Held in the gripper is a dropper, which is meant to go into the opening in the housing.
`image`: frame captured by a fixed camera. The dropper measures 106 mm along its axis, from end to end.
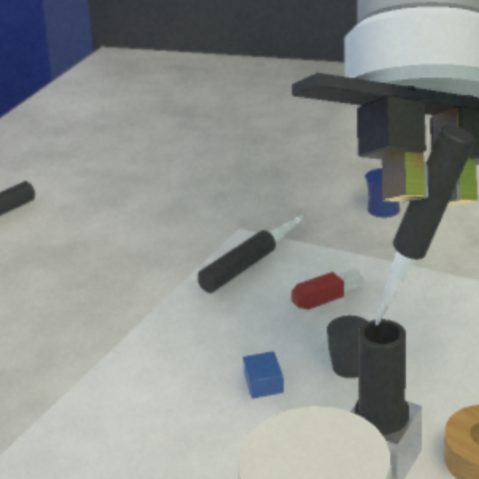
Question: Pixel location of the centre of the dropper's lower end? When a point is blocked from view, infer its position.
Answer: (376, 323)
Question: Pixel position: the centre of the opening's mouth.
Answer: (382, 332)
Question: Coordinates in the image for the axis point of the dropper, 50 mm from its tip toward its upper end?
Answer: (414, 236)
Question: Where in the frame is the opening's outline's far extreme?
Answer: (382, 321)
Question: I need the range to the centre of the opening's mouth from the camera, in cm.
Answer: 47.4 cm
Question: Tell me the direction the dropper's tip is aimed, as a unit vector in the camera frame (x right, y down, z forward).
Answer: [-0.33, 0.89, 0.30]
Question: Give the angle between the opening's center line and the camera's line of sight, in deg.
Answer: 55°
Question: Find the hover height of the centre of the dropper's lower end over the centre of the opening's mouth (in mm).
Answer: 0.5 mm
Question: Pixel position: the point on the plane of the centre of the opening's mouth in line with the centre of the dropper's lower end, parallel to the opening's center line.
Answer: (376, 324)
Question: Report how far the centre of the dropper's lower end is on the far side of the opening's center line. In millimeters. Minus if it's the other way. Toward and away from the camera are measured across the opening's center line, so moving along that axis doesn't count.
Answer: 6.2
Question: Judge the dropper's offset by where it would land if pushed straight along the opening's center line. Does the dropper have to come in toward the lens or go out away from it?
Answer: in
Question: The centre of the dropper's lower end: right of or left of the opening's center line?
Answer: Left
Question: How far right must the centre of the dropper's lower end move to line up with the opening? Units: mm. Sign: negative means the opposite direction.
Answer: 2.6
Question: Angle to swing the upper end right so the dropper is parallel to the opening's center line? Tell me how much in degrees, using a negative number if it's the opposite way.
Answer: -20
